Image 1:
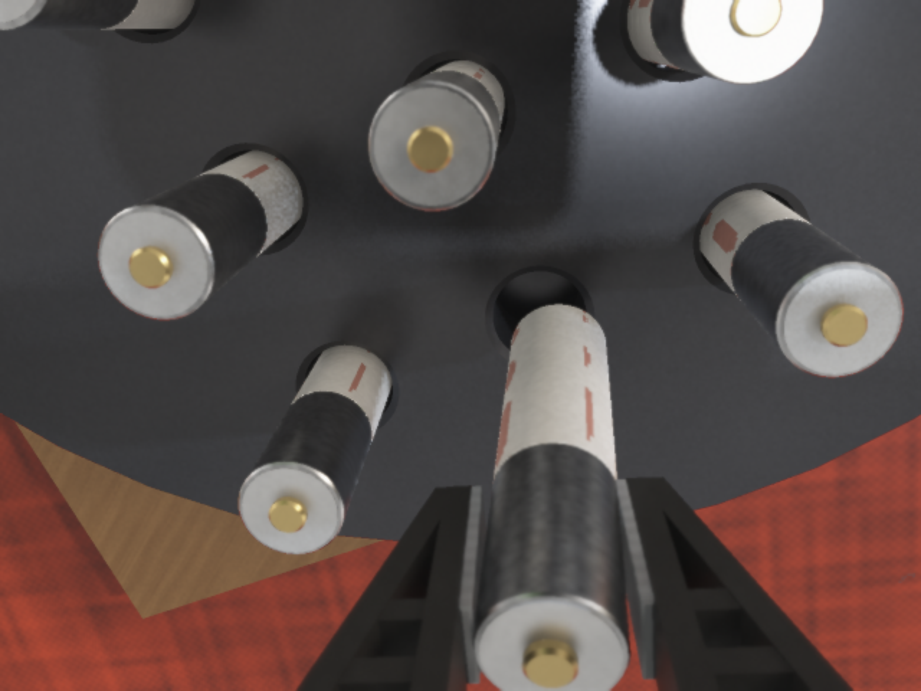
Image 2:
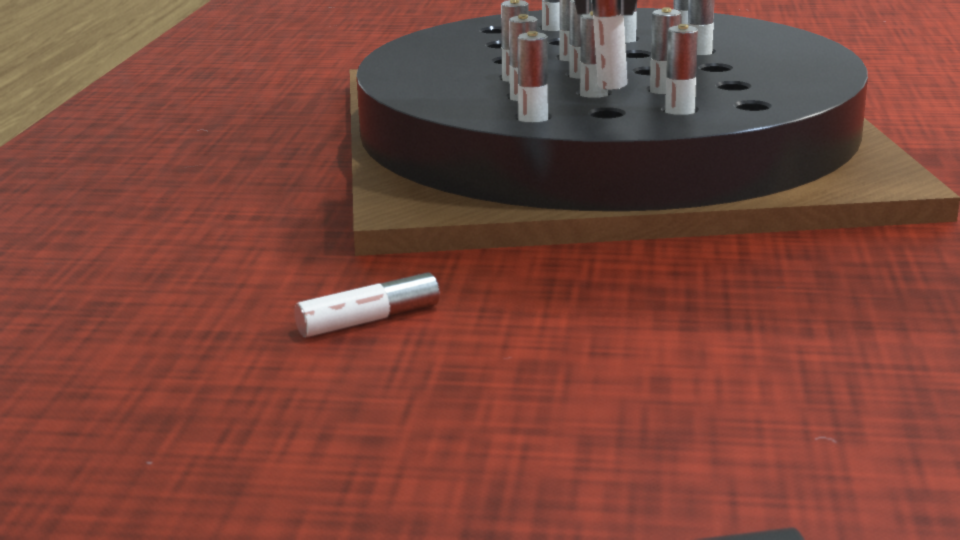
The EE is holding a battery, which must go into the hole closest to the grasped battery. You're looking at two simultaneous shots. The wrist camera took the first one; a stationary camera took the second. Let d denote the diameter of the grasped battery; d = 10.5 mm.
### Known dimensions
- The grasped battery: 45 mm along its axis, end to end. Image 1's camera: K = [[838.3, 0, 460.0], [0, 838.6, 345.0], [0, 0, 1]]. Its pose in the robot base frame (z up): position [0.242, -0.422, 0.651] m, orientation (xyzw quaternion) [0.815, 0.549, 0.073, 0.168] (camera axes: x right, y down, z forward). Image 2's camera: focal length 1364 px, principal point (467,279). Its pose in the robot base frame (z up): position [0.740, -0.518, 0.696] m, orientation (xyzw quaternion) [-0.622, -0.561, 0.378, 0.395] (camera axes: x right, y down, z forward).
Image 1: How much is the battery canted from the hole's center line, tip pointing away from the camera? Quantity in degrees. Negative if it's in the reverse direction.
-6.6
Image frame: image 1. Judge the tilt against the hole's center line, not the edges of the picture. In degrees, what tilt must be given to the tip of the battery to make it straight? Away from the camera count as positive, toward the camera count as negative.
+6.6°
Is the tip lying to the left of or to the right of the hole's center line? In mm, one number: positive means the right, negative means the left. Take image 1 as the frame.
+1.9
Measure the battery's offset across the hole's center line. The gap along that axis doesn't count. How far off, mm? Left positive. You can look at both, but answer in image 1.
-1.9 mm
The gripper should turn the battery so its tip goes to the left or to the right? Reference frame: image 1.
So the tip goes to the left.
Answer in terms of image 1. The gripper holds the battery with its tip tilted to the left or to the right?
The tip is tilted to the right.
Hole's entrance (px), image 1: (539,318)
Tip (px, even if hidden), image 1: (558,345)
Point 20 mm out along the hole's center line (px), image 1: (544,382)
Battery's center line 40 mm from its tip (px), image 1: (551,610)
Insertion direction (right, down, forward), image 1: [0.07, -0.35, 0.93]
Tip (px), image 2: (612,84)
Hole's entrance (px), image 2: (606,112)
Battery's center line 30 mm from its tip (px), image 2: (607,3)
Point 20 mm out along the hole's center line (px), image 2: (607,58)
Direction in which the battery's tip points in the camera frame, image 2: [0.11, 0.86, 0.49]
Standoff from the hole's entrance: 10.4 mm
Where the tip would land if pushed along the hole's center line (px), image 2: (612,112)
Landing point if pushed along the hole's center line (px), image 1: (554,315)
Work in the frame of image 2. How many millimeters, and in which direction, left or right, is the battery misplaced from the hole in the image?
1.9 mm, right
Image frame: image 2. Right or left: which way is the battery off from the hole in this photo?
It's off to the right.
